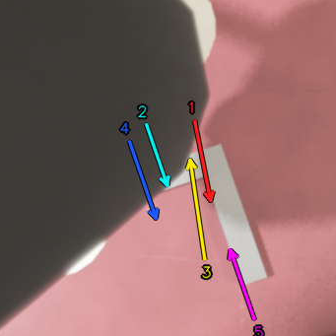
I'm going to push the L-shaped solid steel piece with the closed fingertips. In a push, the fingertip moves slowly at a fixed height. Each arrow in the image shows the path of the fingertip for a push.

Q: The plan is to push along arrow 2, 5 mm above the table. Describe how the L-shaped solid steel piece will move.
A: It slides, and turns counterclockwise by about 20° (seen from above).

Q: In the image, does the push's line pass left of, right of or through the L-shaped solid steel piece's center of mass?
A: Left of it

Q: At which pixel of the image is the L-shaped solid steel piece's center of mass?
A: [210, 201]

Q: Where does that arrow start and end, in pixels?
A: From [146, 124] to [167, 185]
